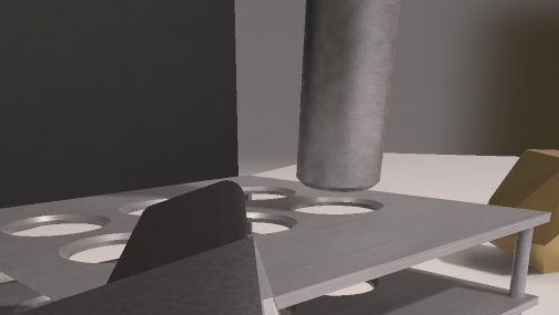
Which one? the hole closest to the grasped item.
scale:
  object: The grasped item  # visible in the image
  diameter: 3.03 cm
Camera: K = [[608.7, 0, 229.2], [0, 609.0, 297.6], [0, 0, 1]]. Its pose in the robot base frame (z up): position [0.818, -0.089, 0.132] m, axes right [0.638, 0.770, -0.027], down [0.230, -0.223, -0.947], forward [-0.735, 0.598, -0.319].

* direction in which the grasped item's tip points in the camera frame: [-0.01, 0.91, 0.42]
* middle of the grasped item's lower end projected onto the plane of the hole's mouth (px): (336, 207)
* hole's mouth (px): (333, 205)

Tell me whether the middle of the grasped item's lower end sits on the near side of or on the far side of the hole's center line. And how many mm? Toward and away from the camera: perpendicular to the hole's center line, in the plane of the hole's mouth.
Can't tell exactly from this view: probably between 9.0 mm to the near side and 1.0 mm to the far side. I'd look again from closer, or from another side.
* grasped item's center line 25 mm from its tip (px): (343, 111)

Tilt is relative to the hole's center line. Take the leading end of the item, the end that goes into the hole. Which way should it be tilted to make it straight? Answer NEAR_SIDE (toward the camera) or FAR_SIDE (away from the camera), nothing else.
NEAR_SIDE
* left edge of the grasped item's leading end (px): (301, 180)

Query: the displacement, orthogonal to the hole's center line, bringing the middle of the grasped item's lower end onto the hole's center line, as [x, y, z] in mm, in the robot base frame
[-4.5, 3.6, 0.0]
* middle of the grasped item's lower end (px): (337, 182)

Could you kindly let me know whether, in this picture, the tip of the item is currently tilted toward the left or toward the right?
The tip is tilted toward the left.

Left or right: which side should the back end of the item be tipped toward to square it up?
Left

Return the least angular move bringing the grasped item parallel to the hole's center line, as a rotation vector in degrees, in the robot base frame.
[-2, -6, 0]

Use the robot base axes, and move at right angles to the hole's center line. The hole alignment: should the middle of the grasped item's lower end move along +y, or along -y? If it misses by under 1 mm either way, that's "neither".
+y
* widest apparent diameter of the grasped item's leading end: 72 px
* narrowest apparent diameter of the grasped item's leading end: 18 px
